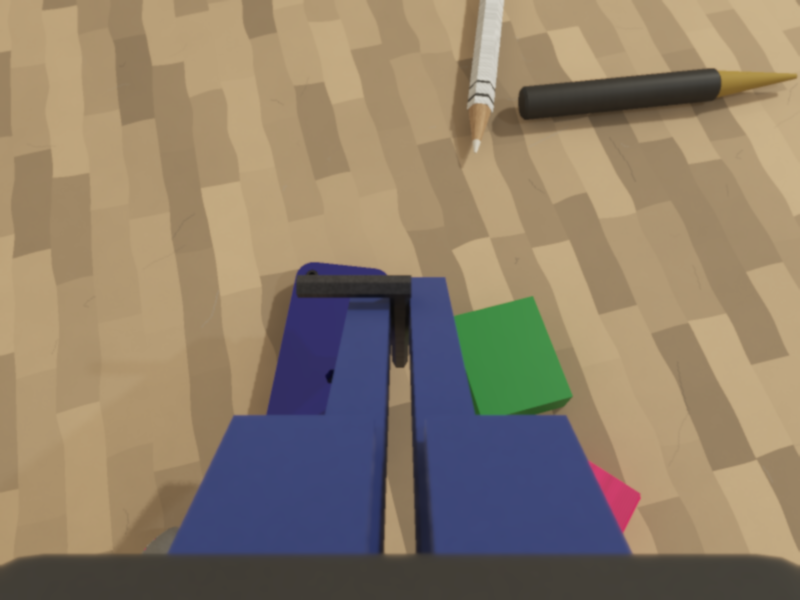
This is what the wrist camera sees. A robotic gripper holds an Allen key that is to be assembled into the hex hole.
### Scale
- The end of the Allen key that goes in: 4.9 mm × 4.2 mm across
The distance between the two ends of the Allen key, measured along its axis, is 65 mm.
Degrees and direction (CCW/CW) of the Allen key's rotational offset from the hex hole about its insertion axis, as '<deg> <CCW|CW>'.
7 CCW

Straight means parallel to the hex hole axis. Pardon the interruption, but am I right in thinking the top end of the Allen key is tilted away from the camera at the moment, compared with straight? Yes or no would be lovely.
No

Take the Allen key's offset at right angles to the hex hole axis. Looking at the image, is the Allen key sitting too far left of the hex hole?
No

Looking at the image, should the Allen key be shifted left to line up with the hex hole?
Yes
